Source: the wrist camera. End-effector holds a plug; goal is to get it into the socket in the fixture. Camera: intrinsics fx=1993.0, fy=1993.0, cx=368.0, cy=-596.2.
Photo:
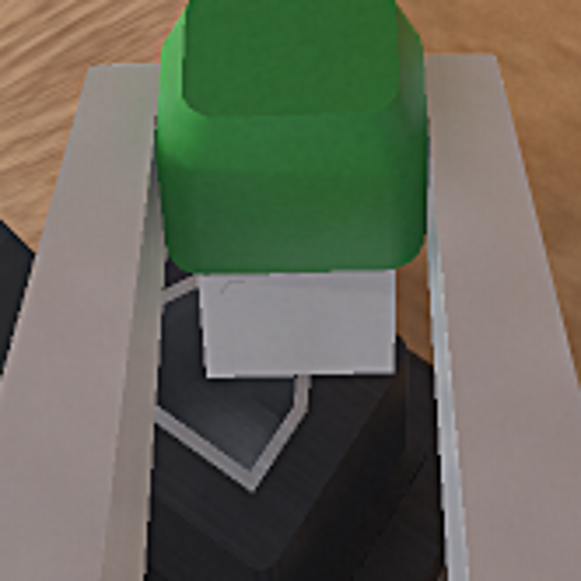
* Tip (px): (300, 315)
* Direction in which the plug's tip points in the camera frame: [0.00, 0.82, 0.58]
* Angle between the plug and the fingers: 78°
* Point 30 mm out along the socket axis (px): (192, 198)
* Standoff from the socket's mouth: 16 mm
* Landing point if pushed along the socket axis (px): (306, 397)
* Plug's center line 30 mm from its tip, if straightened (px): (287, 125)
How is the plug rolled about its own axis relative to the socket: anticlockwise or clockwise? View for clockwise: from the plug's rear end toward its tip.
Anticlockwise
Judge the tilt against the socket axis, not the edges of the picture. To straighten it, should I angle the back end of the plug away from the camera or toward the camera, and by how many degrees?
Toward the camera, 5 degrees
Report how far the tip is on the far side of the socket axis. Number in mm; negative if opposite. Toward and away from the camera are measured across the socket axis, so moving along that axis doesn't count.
-4
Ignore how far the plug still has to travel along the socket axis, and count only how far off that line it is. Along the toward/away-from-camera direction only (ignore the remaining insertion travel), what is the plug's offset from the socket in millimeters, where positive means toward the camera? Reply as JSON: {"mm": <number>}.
{"mm": 4}
